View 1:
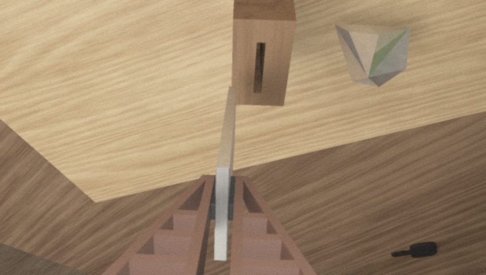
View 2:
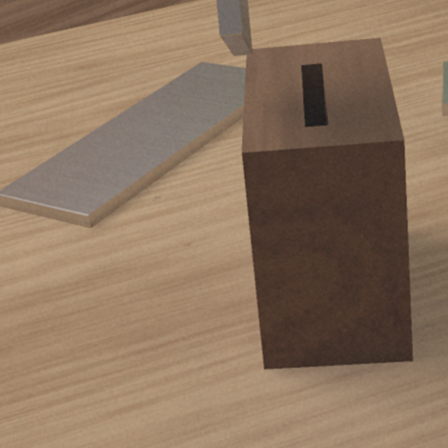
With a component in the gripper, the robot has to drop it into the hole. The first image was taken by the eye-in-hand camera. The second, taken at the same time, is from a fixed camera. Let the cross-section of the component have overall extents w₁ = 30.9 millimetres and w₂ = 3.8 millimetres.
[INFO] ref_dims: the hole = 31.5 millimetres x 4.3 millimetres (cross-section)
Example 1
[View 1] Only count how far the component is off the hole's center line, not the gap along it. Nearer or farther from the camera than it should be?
farther
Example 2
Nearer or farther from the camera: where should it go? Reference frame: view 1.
nearer
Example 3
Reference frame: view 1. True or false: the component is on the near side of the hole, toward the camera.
False
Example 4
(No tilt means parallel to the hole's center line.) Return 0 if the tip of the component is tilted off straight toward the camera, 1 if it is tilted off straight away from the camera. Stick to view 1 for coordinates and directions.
1
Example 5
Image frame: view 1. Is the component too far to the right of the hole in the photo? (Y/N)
N
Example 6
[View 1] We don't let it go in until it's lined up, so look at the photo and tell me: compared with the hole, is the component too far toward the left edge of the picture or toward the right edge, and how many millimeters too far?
Toward the left edge, 13.5 mm
